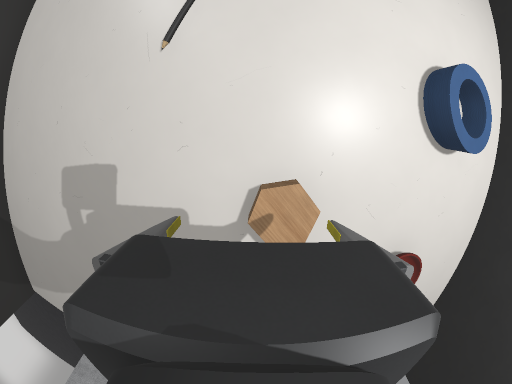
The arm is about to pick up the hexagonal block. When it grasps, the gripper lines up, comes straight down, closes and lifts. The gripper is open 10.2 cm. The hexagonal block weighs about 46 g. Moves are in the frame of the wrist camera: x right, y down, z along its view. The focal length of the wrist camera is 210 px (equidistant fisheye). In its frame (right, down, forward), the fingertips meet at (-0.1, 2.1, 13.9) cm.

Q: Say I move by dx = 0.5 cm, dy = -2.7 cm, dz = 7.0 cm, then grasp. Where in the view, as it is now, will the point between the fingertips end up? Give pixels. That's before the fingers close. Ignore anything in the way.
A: (259, 185)

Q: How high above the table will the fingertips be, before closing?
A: 1.0 cm

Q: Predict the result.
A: A finger catches its edge, and pushes it aside.
